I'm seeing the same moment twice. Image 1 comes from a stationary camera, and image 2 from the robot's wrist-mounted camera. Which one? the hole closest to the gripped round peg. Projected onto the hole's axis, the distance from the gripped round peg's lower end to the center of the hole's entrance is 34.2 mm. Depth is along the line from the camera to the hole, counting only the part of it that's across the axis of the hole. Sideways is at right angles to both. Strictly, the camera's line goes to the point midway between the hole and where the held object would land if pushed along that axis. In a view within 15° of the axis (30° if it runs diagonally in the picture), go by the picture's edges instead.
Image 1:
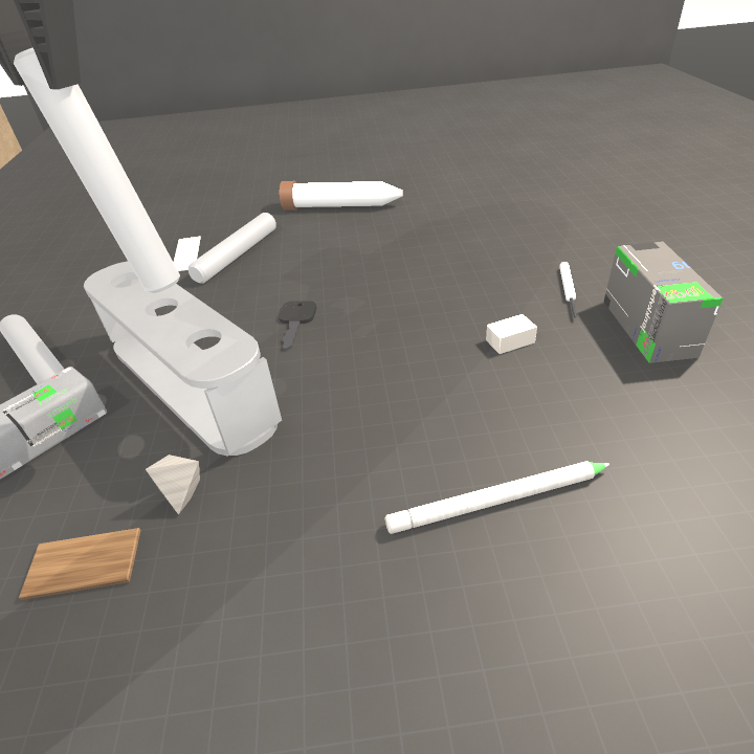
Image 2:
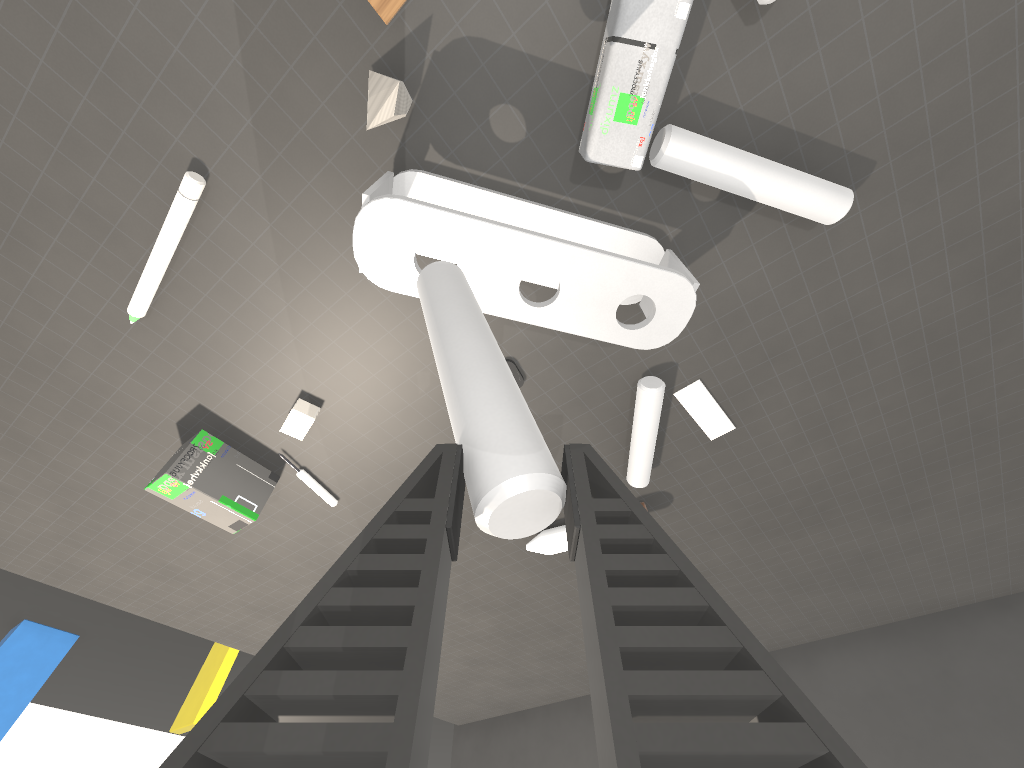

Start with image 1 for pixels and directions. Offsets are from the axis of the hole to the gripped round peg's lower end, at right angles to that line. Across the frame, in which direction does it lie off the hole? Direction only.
left
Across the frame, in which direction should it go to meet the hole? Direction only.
right
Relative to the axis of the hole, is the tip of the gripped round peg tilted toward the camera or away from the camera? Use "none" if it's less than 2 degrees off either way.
Toward
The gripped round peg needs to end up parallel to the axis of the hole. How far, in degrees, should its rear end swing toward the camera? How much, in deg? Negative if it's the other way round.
14
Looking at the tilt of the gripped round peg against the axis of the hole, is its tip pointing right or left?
Right
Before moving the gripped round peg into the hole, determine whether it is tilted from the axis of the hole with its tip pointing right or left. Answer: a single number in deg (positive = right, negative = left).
9
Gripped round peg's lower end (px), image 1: (164, 286)
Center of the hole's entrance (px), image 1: (203, 339)
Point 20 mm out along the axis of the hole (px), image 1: (192, 308)
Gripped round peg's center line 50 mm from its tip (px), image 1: (109, 186)
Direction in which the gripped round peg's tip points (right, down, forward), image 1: [0.30, 0.81, 0.51]
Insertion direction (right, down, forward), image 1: [0.07, 0.75, 0.65]
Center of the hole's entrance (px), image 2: (435, 262)
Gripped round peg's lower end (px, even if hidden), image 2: (441, 282)
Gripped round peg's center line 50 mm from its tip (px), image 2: (467, 354)
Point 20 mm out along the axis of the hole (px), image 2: (428, 281)
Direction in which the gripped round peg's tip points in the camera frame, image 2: [-0.28, -0.59, 0.76]
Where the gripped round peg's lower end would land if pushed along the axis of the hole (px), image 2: (451, 249)
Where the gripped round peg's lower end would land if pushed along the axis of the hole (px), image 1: (185, 341)
